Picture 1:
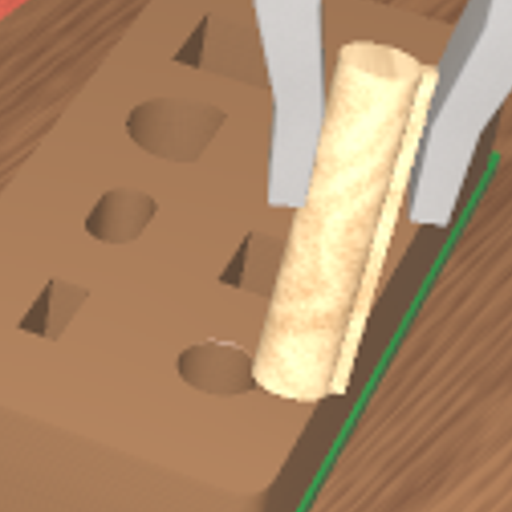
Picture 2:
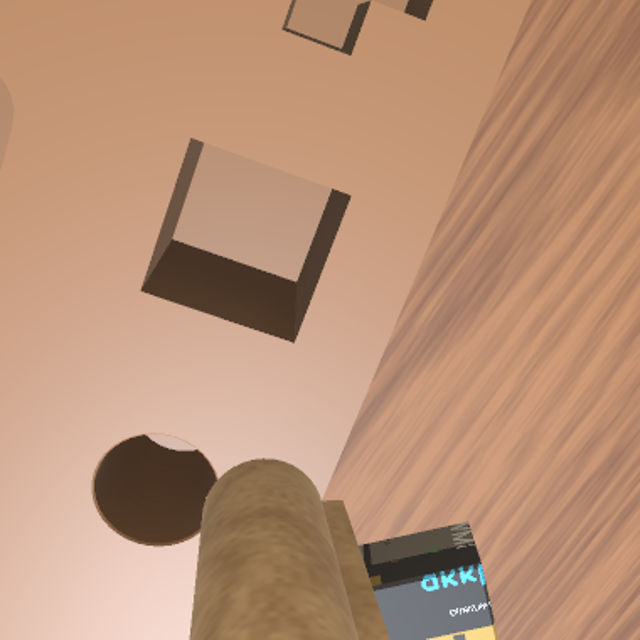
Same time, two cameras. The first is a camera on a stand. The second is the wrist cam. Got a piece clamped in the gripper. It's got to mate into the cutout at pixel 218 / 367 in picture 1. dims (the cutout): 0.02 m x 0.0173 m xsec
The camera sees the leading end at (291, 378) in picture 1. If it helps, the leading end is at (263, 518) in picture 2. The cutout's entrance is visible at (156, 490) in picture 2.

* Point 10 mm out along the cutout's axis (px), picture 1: (225, 332)
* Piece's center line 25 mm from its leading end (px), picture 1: (320, 276)
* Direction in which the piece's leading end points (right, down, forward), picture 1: [-0.14, 0.87, 0.48]
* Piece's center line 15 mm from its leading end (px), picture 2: (267, 569)
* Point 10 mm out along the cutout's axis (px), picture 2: (141, 535)
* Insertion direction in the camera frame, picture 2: [-0.01, -0.26, 0.97]
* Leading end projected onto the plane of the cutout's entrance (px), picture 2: (263, 509)
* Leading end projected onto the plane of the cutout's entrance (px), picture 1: (289, 385)
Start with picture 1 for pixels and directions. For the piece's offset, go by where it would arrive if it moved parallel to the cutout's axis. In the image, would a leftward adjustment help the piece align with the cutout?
Yes
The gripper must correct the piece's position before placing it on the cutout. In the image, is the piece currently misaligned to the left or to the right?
To the right
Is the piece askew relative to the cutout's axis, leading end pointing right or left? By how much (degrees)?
3.5 degrees left
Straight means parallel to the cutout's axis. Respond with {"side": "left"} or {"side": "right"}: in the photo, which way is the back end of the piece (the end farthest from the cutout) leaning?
{"side": "right"}
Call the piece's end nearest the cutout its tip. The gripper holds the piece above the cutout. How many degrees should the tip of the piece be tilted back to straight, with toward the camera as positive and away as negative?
-11.9°
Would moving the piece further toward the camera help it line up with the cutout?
No
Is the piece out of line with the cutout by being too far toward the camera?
Yes
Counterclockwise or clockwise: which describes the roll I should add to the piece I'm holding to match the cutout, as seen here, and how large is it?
Clockwise, 19.2°.
